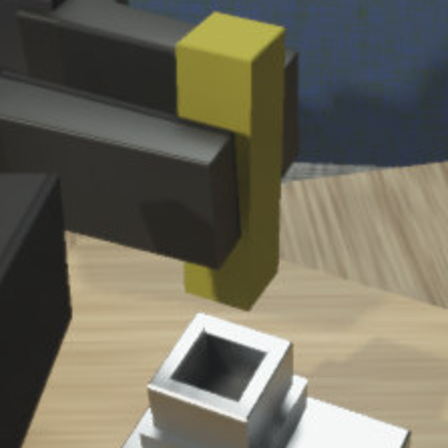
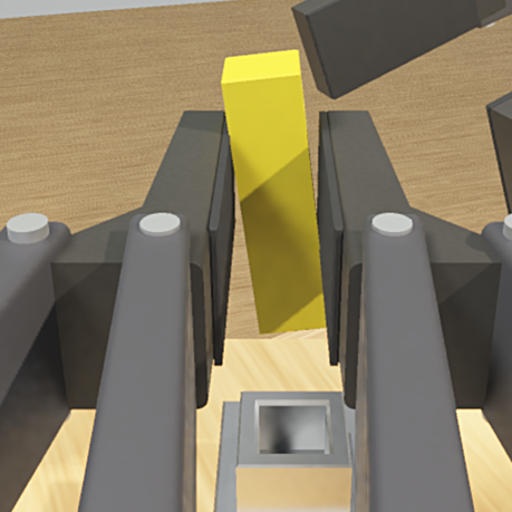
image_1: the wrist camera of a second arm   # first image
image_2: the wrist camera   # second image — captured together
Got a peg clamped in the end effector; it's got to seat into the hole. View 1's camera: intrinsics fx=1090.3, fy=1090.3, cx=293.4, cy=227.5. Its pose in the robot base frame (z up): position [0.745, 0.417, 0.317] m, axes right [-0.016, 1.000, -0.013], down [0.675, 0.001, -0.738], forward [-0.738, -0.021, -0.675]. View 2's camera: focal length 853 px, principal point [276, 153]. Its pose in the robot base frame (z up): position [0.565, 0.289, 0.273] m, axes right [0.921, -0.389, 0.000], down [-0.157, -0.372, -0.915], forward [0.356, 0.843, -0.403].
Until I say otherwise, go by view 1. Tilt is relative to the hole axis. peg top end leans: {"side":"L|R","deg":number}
{"side":"R","deg":3}

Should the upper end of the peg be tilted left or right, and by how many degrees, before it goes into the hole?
Left, 3 degrees

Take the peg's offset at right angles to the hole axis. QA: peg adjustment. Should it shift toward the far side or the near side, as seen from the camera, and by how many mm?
Far side, 1.8 mm

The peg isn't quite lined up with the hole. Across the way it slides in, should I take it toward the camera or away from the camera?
away

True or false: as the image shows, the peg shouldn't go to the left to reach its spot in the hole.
False

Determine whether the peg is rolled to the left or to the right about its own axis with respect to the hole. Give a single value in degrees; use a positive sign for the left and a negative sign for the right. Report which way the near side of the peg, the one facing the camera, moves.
0

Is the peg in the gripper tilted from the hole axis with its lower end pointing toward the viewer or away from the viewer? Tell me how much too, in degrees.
6 deg toward

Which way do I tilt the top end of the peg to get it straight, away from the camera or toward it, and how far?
Toward the camera, 6 degrees
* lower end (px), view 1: [232, 282]
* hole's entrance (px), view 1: [220, 362]
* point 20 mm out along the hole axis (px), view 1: [214, 285]
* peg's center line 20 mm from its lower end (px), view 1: [232, 183]
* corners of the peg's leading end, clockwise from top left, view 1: [216, 254], [278, 272], [248, 313], [184, 293]
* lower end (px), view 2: [293, 312]
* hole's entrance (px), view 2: [292, 425]
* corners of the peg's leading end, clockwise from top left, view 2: [260, 296], [325, 290], [328, 328], [259, 335]
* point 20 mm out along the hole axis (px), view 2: [293, 334]
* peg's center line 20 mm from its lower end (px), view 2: [280, 211]
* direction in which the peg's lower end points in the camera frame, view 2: [0.12, 0.91, 0.40]
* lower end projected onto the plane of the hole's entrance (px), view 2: [292, 412]
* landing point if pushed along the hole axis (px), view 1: [238, 368]

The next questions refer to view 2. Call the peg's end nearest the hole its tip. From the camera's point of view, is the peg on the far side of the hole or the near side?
The far side

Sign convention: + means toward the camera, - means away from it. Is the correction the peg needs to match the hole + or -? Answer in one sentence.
The correction is +.
